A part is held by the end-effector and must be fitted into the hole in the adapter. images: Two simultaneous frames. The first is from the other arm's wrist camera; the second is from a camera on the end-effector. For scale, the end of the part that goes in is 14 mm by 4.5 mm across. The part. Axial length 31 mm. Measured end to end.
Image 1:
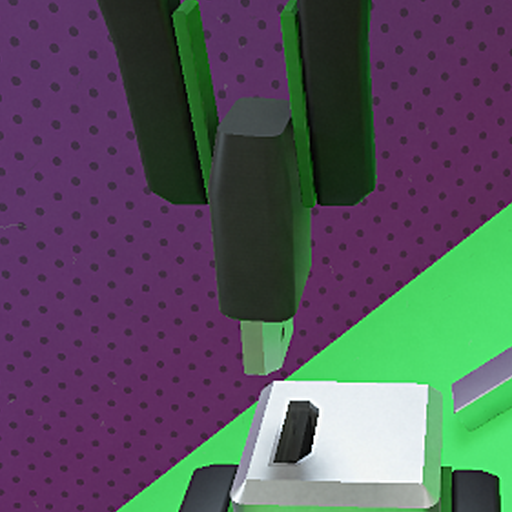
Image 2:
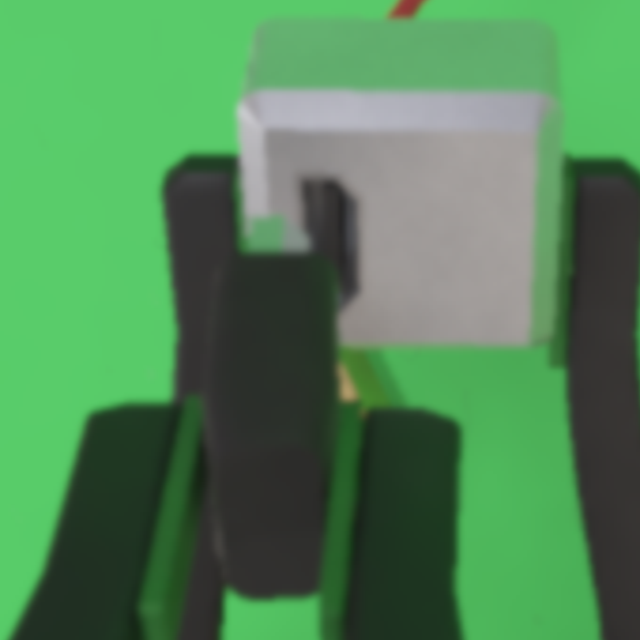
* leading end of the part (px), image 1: (271, 348)
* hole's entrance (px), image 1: (298, 430)
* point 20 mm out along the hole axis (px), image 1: (283, 307)
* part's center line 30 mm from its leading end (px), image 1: (259, 124)
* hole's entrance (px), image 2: (332, 247)
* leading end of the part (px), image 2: (283, 286)
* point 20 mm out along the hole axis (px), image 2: (316, 385)
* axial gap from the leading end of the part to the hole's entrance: 0.0114 m
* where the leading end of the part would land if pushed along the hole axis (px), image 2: (294, 212)
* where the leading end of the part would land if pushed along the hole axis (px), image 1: (280, 414)
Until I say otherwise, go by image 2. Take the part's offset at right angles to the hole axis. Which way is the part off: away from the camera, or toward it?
toward
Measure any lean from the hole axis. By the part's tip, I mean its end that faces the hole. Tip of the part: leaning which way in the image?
Left
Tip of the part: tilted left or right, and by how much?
Left by 3°
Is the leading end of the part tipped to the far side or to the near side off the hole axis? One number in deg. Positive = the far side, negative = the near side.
+3
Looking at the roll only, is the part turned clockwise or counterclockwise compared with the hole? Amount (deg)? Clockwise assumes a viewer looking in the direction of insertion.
0°
